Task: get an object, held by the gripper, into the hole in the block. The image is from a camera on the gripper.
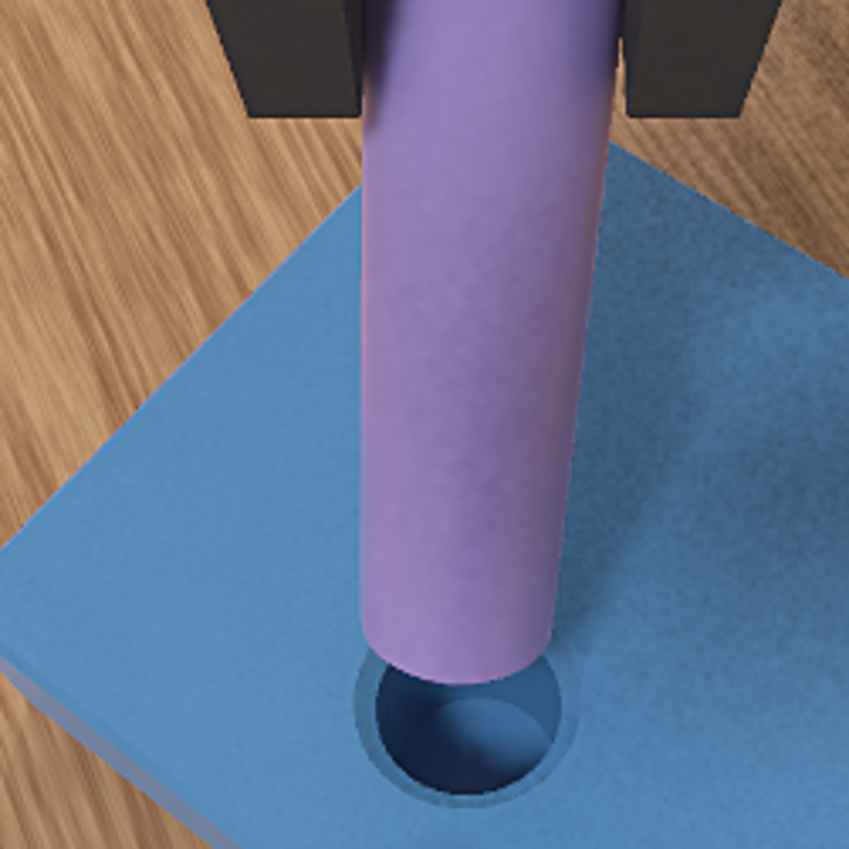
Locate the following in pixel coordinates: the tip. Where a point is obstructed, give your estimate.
(456, 633)
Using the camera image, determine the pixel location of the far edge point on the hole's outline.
(455, 614)
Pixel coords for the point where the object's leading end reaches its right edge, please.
(532, 631)
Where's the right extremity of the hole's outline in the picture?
(560, 686)
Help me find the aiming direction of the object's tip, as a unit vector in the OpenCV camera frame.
[-0.06, 0.74, 0.67]
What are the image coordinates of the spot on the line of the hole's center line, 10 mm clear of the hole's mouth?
(461, 657)
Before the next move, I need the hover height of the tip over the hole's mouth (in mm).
12.2 mm
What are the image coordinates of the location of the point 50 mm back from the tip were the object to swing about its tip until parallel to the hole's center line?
(402, 249)
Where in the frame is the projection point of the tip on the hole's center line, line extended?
(460, 648)
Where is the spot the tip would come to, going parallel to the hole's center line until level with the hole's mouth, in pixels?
(463, 685)
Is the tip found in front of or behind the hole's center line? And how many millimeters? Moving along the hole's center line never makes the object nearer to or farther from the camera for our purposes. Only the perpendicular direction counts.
behind, 1.4 mm
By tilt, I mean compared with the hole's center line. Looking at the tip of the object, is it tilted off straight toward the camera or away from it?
Toward
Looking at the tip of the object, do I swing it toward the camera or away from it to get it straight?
Away
